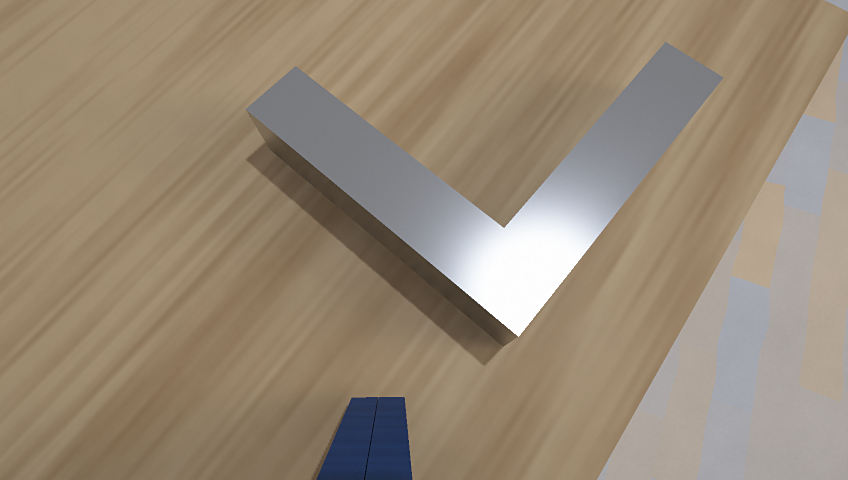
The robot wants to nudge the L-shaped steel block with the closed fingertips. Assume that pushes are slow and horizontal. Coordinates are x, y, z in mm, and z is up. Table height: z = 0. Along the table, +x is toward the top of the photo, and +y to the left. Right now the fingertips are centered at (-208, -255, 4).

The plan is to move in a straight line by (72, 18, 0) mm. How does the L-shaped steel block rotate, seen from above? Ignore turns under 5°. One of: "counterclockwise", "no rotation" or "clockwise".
clockwise

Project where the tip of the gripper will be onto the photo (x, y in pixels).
(322, 135)

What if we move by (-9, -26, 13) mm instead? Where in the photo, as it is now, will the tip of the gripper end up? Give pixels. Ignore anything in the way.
(502, 454)
